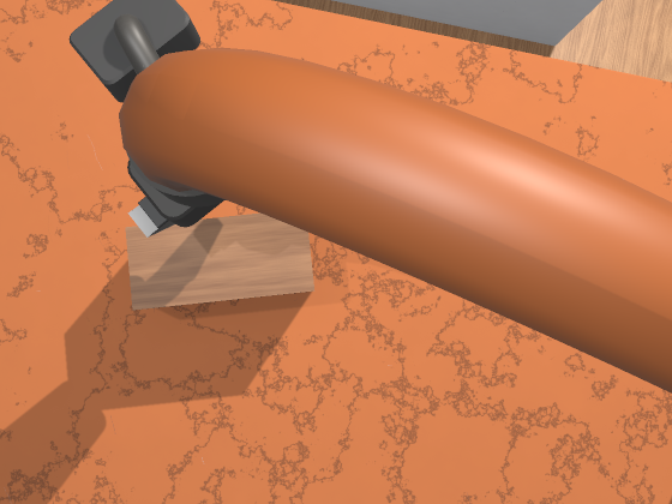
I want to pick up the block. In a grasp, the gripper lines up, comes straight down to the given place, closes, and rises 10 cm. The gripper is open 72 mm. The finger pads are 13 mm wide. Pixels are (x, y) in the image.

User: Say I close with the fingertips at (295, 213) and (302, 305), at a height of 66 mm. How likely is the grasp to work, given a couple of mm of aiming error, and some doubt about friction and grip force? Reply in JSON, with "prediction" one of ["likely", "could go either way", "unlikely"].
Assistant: {"prediction": "could go either way"}
